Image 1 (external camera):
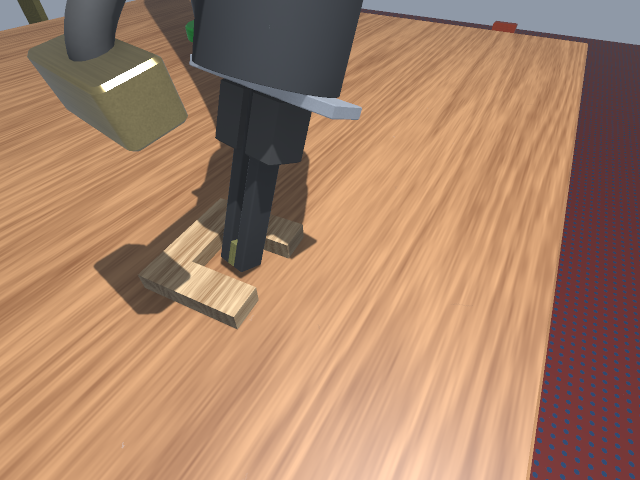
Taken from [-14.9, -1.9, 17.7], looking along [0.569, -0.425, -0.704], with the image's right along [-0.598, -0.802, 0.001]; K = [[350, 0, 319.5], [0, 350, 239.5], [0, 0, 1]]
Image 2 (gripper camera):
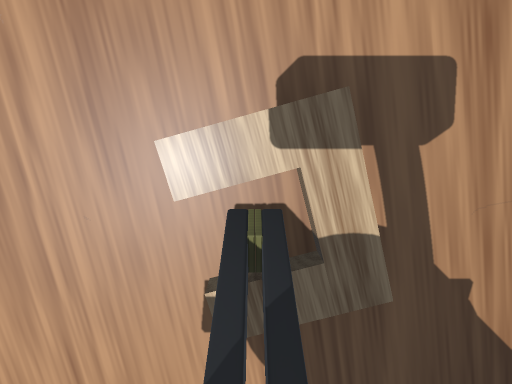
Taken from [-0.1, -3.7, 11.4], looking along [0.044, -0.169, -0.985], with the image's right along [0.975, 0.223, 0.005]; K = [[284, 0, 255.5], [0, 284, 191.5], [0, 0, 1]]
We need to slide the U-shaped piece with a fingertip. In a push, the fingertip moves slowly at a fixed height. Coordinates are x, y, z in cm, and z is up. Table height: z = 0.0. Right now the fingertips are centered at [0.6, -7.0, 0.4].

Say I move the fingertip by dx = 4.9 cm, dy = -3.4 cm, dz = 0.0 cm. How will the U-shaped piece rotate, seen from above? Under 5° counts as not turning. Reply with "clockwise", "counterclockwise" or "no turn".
counterclockwise

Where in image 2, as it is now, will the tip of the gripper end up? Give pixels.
[347, 325]

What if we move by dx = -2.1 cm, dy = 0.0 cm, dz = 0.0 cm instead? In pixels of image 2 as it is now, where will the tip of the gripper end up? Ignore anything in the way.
[203, 215]

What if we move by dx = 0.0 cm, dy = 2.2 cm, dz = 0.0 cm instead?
[267, 173]

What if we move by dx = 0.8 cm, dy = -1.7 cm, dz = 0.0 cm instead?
[265, 268]

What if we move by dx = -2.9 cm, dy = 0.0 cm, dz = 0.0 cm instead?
[183, 210]
